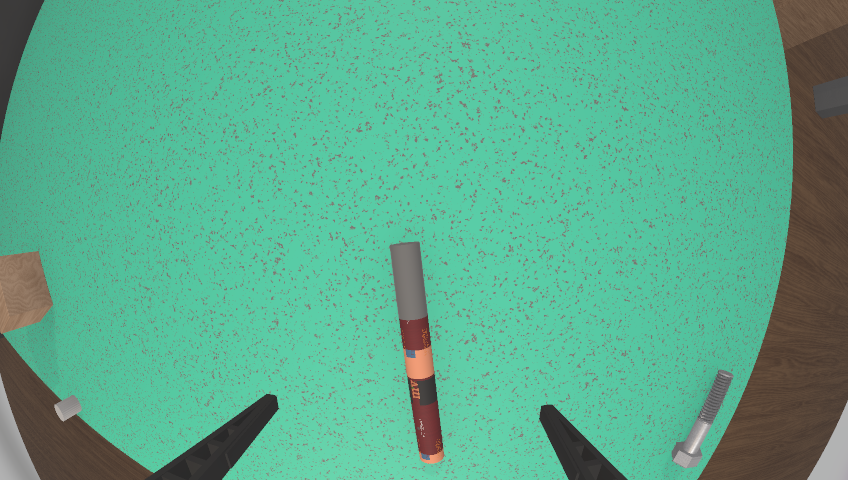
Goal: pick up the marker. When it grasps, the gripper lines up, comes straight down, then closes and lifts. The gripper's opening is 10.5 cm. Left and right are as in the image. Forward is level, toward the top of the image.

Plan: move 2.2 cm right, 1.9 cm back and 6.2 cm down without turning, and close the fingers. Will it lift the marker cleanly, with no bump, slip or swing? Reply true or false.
false
